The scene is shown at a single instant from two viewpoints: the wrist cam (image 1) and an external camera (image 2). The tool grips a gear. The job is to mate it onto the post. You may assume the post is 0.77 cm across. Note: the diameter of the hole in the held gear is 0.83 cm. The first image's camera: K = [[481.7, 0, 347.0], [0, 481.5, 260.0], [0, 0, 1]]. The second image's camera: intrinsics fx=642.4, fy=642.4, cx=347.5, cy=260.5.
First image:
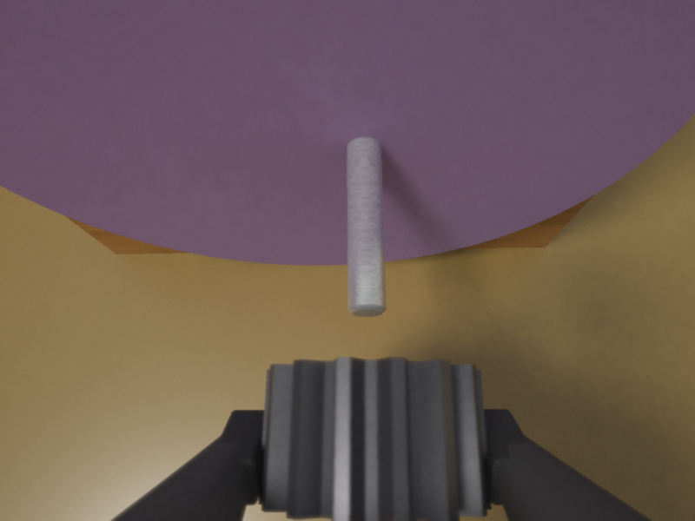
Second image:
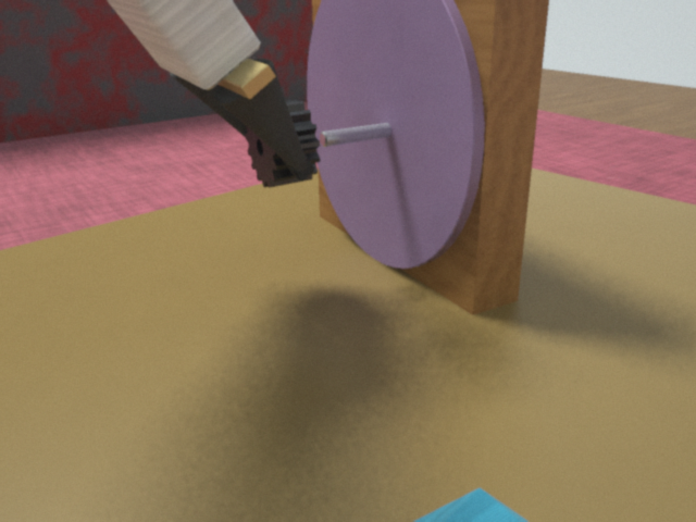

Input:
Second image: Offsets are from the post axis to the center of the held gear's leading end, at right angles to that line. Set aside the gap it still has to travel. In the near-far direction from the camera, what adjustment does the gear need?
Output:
Move it farther from the camera.

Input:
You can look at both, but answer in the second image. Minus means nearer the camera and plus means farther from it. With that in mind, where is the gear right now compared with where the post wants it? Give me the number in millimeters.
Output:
-1 mm

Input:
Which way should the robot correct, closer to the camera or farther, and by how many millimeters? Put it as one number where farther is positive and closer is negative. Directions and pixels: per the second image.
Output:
+1 mm

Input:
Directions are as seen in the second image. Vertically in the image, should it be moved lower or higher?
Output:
Lower
